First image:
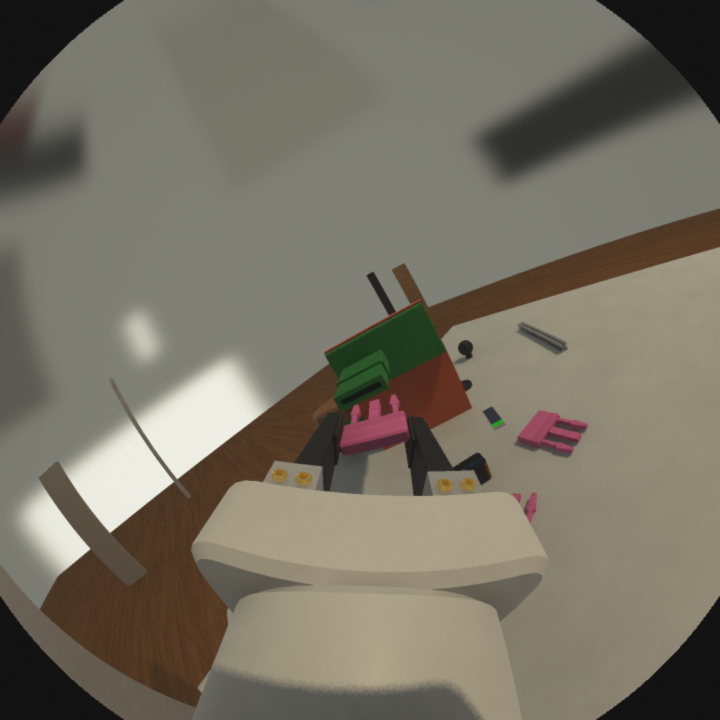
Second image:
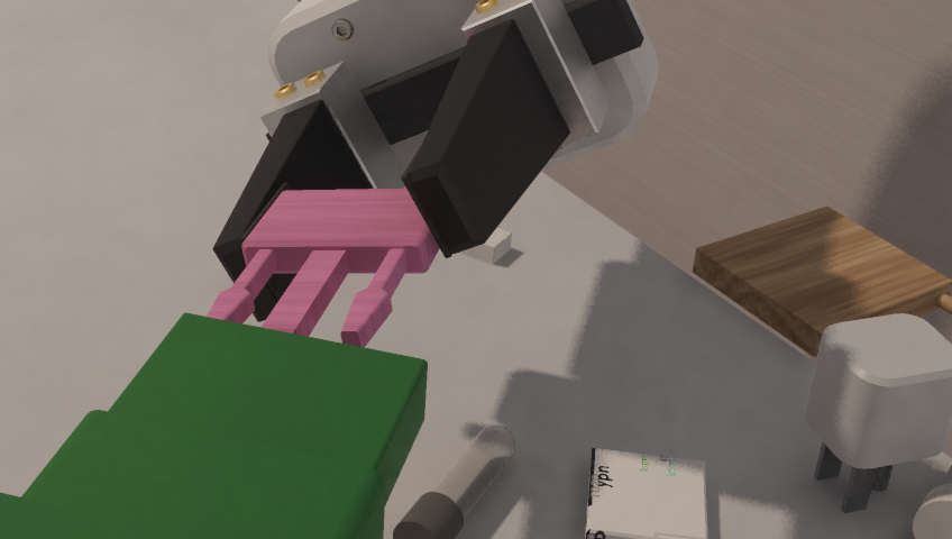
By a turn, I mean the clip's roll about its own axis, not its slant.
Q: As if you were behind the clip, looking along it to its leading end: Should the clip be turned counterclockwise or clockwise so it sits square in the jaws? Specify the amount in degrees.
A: clockwise, 20°
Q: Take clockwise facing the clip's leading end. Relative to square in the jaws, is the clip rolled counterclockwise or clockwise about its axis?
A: clockwise
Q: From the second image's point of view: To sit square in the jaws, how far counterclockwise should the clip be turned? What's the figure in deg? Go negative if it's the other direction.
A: 20
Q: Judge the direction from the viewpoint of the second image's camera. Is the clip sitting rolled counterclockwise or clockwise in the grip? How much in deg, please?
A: clockwise, 20°
